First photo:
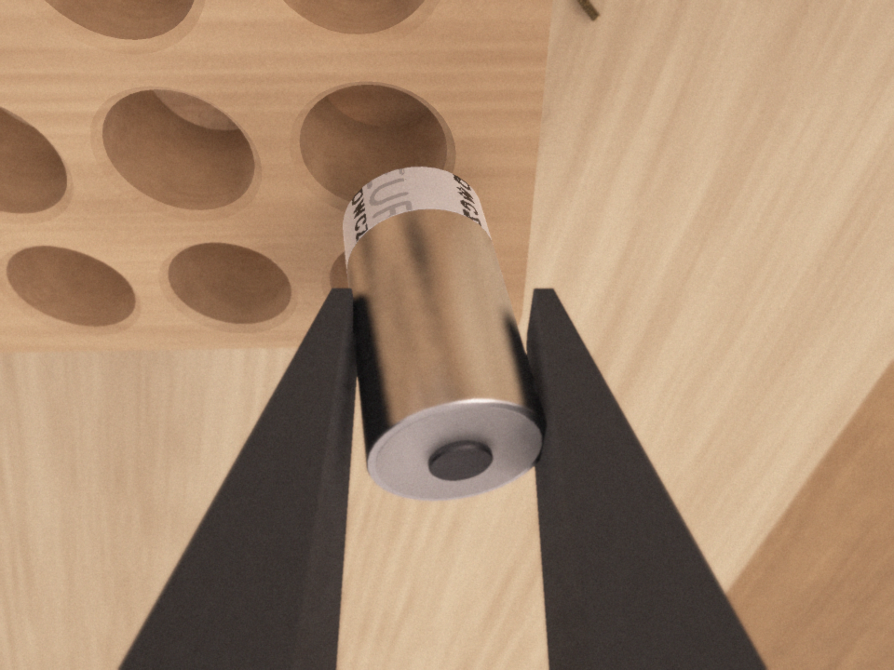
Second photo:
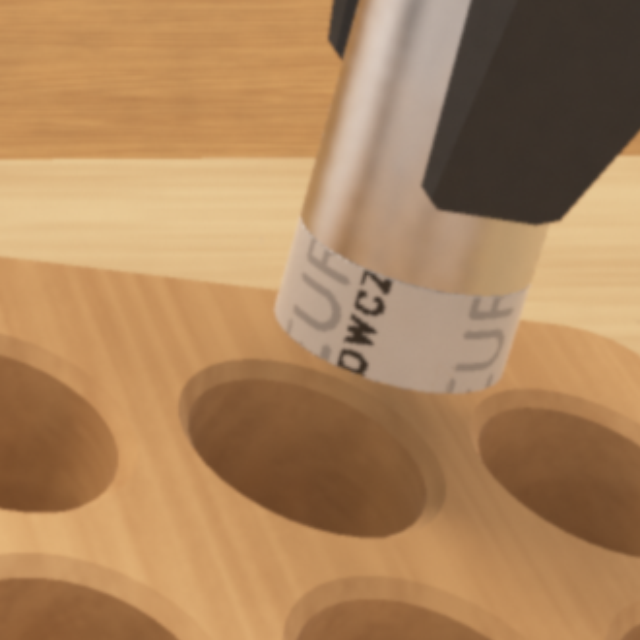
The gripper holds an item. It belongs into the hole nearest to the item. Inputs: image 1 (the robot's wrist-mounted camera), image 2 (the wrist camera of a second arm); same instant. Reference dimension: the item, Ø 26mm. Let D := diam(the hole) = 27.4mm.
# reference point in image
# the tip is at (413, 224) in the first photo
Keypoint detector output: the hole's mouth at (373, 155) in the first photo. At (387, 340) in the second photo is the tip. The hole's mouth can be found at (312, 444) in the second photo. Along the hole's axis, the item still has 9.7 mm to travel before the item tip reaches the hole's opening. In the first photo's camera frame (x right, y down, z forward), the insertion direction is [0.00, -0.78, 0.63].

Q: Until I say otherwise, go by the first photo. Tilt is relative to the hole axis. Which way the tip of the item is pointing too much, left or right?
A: It points too much to the left.
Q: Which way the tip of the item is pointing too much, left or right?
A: It points too much to the left.
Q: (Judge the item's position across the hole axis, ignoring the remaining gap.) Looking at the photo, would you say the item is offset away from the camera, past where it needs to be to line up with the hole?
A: Yes
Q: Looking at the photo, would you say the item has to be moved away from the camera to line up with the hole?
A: No
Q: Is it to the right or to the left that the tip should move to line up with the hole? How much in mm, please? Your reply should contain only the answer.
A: 8 mm left
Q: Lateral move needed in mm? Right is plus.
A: -8 mm
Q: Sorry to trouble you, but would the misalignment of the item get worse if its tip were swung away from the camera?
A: Yes
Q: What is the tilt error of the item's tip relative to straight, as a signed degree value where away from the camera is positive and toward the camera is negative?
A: +2.9°
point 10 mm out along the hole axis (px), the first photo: (369, 191)
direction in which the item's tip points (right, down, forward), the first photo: [-0.16, -0.75, 0.65]
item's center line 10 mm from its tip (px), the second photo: (412, 257)
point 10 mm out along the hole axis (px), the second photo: (344, 369)
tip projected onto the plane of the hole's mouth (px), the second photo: (357, 410)
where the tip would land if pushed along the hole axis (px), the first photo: (414, 189)
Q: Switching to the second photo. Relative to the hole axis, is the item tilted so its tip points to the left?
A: no
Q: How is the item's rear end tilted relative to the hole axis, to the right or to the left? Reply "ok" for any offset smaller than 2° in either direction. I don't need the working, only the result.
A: left
